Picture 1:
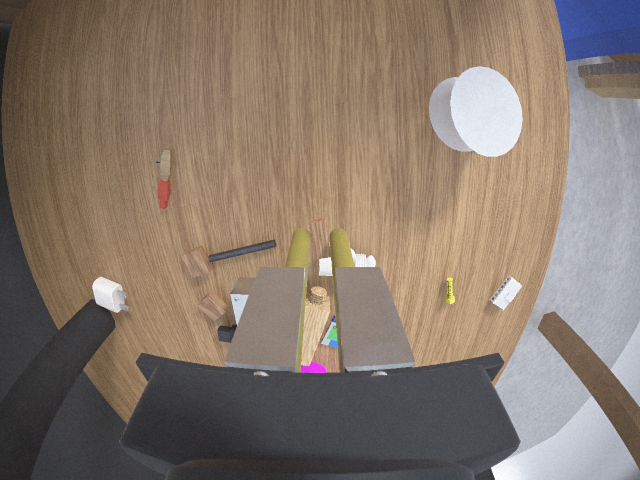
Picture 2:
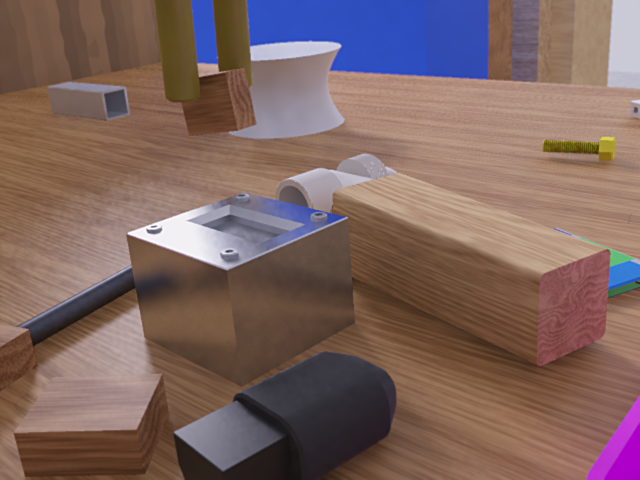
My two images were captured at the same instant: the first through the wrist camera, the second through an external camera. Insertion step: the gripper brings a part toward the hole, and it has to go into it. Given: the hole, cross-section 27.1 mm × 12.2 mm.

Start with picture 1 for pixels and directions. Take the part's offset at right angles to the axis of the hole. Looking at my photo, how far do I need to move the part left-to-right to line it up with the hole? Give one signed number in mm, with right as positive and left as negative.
-36 mm

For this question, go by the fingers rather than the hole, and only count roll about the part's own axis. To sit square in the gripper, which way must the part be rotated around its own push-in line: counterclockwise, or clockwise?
It must be rotated clockwise, by 9 degrees.

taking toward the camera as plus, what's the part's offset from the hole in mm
+94 mm

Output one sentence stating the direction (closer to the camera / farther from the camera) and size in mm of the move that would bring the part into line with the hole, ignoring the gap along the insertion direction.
Move it 94 mm farther from the camera.

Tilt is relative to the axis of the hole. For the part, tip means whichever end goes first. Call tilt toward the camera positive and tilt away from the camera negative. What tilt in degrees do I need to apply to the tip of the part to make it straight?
+8°

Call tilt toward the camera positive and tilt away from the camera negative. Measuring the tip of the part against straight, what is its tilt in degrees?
-8°

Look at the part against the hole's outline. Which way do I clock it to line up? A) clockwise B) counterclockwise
A

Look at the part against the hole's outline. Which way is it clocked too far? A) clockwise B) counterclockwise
B

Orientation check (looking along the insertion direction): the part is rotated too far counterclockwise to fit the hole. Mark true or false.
True

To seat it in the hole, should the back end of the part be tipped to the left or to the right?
right
